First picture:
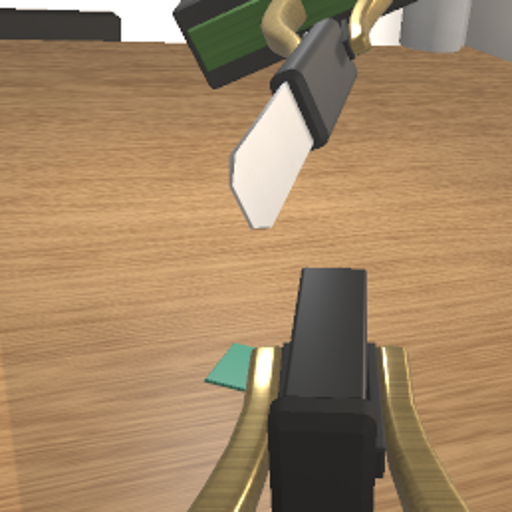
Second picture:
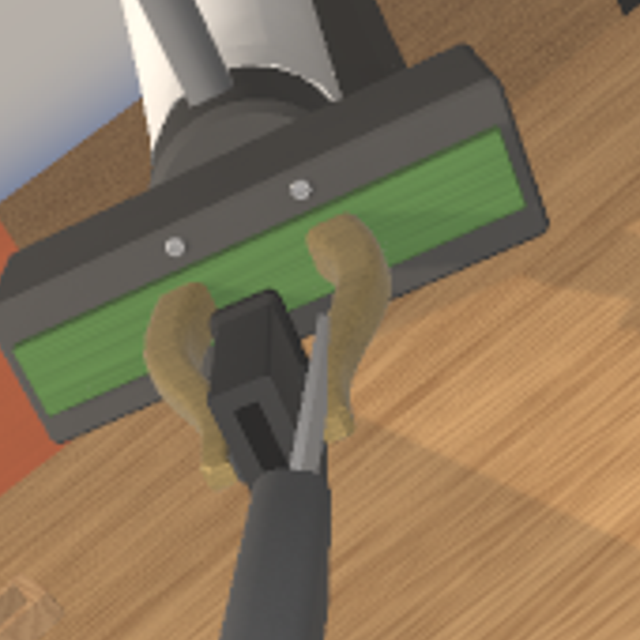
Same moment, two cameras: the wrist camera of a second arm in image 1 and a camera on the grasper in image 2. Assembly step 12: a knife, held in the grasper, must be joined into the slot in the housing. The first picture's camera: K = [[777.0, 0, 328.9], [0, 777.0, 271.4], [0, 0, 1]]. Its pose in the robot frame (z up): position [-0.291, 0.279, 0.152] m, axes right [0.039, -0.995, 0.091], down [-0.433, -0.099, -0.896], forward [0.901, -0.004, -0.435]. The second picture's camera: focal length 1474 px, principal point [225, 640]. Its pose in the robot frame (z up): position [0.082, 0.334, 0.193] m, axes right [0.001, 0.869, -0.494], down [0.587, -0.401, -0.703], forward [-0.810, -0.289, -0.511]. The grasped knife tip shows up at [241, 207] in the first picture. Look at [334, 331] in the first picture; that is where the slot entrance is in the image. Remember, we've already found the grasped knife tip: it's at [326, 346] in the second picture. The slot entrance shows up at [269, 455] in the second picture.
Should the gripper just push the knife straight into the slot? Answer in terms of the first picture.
No. Swing the knife's tail end 6° to the left, pivoting on its tip. Roll it 23° anticlockwise, as seen from its tail end. Move the knife 0.0226 m to the right and 0.0161 m further from the camera. Then slide it straight in.
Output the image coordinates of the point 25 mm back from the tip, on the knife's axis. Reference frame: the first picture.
[268, 162]
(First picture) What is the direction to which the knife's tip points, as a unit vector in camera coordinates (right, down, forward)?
[-0.15, 0.48, -0.86]
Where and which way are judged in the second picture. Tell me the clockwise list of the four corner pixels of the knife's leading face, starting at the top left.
[324, 318], [328, 318], [327, 374], [323, 374]
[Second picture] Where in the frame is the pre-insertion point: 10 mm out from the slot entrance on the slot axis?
[268, 478]
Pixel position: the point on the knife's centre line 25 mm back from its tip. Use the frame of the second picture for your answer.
[314, 414]
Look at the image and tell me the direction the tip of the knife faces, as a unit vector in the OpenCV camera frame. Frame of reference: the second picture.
[0.13, -0.57, 0.81]
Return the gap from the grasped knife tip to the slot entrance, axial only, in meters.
0.0139 m
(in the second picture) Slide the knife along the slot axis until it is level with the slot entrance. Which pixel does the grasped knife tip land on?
[324, 317]
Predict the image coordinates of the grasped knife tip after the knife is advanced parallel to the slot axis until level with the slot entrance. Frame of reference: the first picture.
[231, 239]
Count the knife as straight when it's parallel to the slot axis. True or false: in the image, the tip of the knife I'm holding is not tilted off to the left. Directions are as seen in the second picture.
True
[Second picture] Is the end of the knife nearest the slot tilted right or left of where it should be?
right
